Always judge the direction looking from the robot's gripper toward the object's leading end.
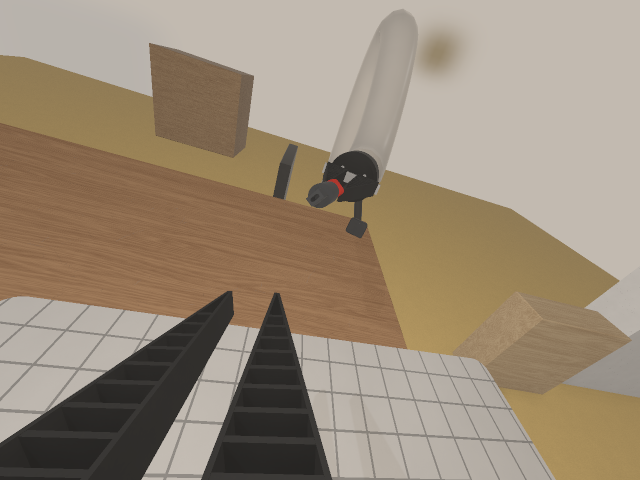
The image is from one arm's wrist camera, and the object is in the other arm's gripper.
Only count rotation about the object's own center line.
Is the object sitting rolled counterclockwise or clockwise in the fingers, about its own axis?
Counterclockwise
